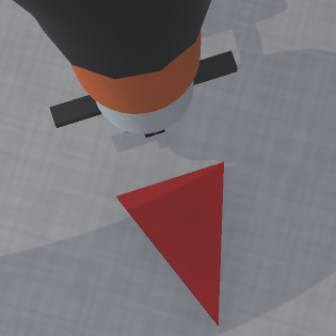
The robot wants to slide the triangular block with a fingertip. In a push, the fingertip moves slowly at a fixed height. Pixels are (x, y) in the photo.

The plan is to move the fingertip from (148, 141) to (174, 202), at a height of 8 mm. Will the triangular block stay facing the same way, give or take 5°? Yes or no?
Yes
